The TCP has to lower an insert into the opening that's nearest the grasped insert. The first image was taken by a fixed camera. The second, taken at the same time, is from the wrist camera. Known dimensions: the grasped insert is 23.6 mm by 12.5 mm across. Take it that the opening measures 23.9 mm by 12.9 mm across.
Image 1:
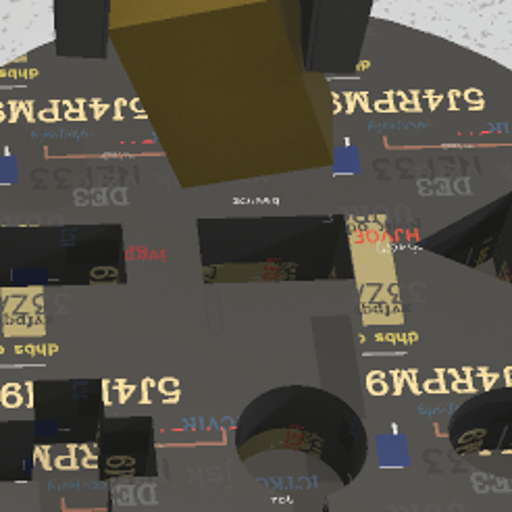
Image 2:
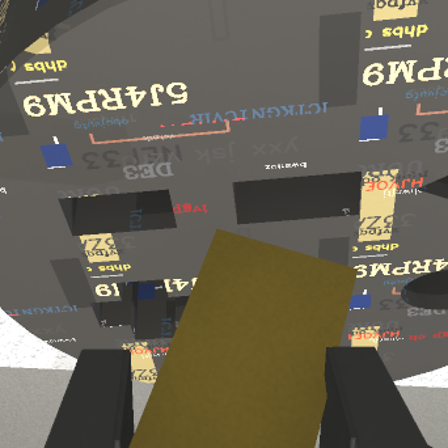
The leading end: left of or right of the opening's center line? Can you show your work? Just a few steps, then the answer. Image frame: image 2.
Leading end at (282, 268), opening at (297, 198)
Gap along the axis ≈ 19.3 mm
Pushed straight in, it lands at (273, 181)
Its miss has a component of 21.6 px left
Scale that way ≈ 5.32 px/mm
Offset = 21.6 / 5.32 = 4.1 mm
So: Left
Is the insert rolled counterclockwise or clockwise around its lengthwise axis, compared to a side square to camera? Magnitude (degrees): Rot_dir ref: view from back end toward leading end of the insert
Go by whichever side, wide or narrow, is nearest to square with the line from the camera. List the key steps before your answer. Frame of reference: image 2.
Across its leading end, its midline runs from (216, 248) to (352, 289)
Square to the camera, that would run from (216, 245) to (351, 291)
So it's rolled about 5° counterclockwise
So: 5° counterclockwise
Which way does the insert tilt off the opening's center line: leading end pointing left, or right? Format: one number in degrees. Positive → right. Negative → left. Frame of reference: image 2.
+21
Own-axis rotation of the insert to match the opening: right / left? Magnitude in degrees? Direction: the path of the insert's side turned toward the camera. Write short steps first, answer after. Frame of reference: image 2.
Across its leading end, its midline runs from (216, 248) to (352, 289)
Matched to the opening, that would run from (216, 253) to (352, 284)
So it's rolled about 7° right
So: 7° left
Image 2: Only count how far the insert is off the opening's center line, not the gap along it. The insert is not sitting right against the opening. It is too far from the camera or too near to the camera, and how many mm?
Too near to the camera, by 5.8 mm.
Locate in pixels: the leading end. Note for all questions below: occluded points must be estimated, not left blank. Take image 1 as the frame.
(257, 143)
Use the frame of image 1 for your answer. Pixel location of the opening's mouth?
(274, 248)
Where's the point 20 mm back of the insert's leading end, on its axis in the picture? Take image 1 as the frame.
(223, 62)
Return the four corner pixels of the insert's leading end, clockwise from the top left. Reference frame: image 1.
(183, 122), (332, 97), (333, 164), (182, 188)
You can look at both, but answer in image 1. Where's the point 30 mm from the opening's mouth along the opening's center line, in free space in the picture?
(298, 124)
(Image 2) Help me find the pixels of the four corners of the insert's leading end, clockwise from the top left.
(216, 228), (358, 269), (346, 307), (216, 267)
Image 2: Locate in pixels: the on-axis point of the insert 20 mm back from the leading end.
(248, 377)
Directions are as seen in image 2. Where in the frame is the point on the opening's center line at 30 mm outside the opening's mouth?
(316, 341)
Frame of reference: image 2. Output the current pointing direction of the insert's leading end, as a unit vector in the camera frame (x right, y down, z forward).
[0.33, -0.72, 0.61]
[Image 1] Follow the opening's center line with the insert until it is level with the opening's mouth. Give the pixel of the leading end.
(243, 221)
